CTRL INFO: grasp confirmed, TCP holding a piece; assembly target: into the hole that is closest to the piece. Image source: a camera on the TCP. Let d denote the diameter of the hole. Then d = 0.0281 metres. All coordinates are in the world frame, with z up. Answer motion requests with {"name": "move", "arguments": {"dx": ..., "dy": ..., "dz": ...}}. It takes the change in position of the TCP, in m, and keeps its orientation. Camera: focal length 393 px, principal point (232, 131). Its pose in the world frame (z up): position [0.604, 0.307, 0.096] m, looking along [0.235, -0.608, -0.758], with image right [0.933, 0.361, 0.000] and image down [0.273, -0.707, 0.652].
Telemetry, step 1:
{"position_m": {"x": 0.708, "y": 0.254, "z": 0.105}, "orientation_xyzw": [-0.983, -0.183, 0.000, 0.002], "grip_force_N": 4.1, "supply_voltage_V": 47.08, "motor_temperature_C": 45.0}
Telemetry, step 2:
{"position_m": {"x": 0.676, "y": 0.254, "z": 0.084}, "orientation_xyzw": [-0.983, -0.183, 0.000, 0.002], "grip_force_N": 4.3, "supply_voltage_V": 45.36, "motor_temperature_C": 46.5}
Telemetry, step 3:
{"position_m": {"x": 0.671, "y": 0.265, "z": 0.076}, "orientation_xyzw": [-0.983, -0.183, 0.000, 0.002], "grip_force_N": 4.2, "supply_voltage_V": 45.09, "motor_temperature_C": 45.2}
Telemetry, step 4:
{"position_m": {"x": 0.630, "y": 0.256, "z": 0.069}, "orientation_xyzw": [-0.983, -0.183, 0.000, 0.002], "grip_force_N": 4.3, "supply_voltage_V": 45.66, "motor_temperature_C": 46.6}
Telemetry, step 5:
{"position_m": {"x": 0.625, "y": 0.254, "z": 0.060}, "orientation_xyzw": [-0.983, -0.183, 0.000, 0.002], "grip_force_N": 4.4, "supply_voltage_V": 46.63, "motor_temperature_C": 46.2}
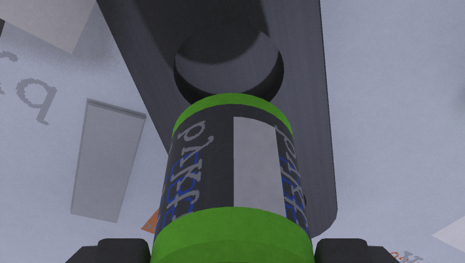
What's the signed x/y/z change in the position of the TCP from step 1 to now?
{"x": -0.083, "y": 0.000, "z": -0.045}
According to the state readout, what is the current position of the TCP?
{"x": 0.625, "y": 0.254, "z": 0.060}
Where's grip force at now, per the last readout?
4.4 N
